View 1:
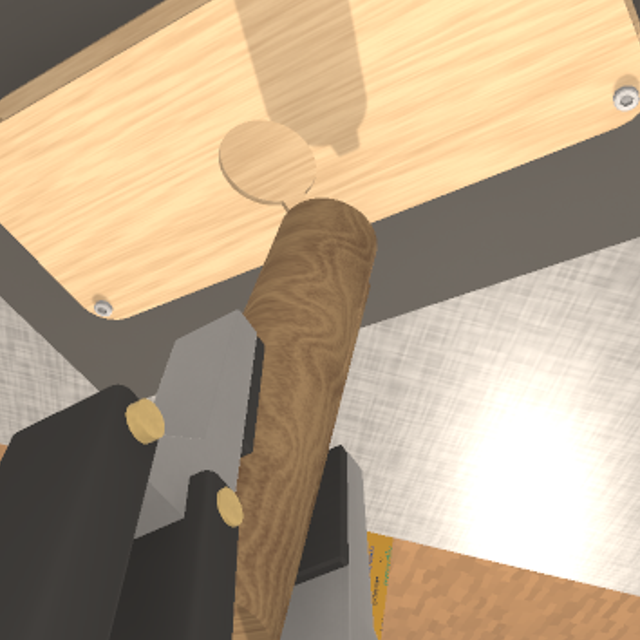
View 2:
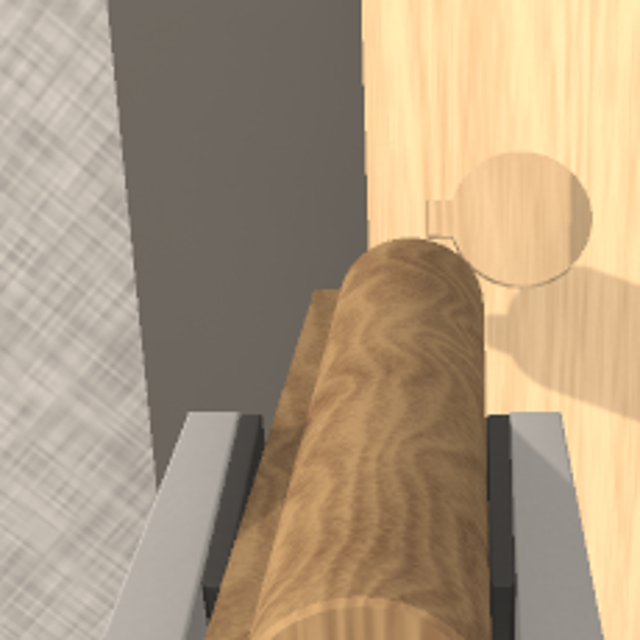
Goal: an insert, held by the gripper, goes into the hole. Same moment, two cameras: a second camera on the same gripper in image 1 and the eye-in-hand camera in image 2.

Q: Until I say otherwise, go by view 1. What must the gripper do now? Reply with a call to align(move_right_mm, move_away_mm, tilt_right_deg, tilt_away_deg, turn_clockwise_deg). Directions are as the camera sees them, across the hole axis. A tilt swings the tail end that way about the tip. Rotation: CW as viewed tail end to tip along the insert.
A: align(-17.0, -3.8, 3, 3, 0)
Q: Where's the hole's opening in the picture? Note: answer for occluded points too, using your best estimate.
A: (267, 164)
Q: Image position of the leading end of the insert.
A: (328, 239)
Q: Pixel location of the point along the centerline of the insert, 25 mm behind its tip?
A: (302, 315)
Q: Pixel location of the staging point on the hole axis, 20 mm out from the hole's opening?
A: (246, 220)
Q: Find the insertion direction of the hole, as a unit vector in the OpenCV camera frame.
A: [0.15, -0.69, 0.71]
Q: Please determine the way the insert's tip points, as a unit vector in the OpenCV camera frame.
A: [0.18, -0.64, 0.74]
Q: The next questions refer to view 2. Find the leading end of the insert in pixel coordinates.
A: (411, 305)
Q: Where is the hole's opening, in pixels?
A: (520, 221)
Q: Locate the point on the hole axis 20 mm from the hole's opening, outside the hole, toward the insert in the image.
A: (515, 265)
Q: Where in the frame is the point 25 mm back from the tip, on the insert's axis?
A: (403, 377)
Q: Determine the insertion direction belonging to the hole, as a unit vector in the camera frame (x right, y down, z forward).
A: [0.07, -0.38, 0.92]
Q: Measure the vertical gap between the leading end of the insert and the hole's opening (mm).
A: 13.0
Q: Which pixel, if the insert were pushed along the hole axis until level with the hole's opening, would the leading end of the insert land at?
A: (420, 274)
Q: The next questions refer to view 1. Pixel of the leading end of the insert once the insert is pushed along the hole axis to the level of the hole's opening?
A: (337, 202)
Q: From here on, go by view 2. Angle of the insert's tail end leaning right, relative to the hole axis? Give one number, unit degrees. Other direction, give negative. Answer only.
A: 4
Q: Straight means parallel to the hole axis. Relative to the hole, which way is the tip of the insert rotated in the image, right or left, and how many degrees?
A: Left, 4 degrees
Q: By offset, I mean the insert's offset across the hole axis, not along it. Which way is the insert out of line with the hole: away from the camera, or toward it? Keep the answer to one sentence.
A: It is out of line away from the camera.
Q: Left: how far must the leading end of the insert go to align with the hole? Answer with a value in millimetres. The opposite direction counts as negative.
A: -12.9
